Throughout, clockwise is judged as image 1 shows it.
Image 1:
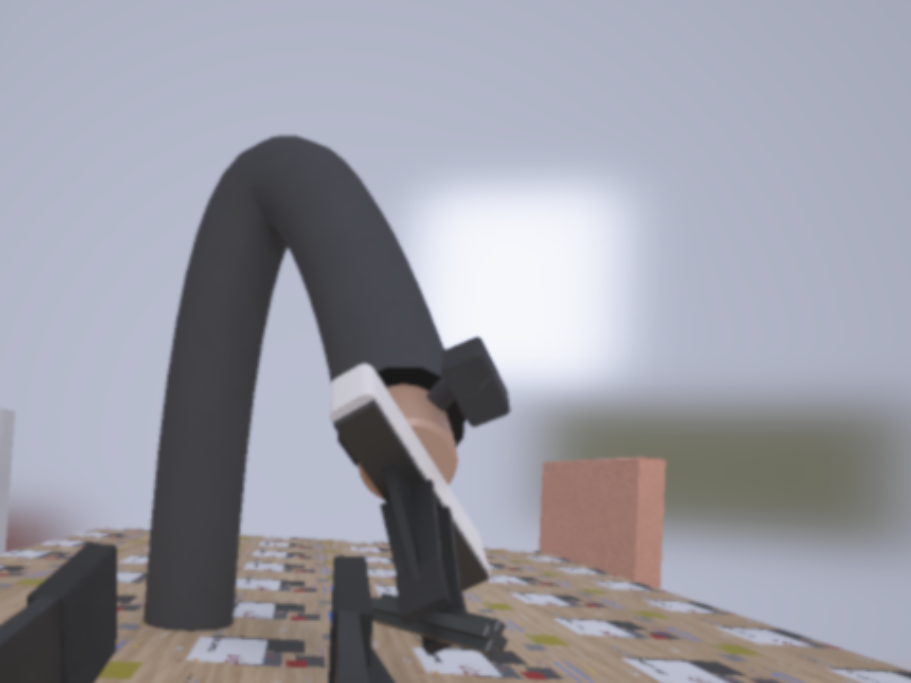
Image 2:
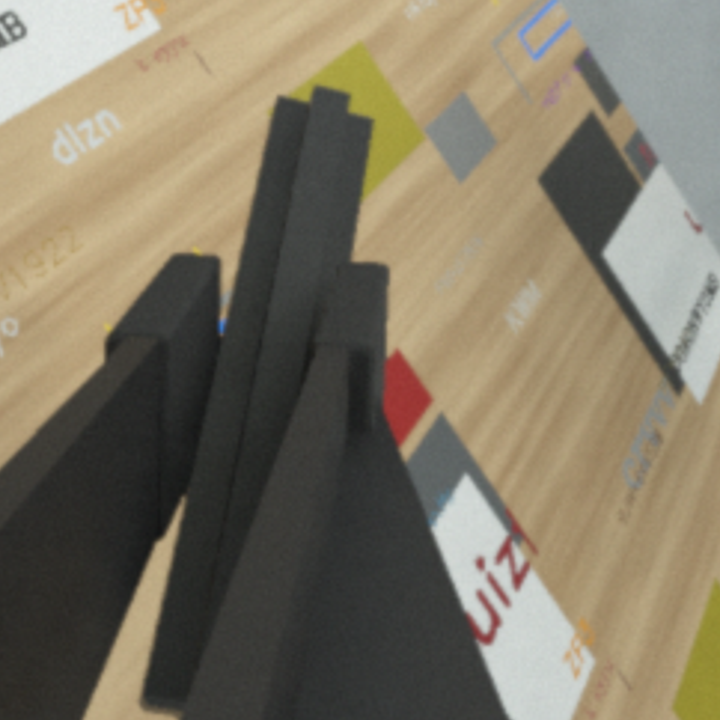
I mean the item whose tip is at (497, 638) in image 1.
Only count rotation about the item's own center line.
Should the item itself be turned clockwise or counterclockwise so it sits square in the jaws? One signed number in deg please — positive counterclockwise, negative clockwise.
-15
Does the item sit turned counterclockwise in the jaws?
Yes
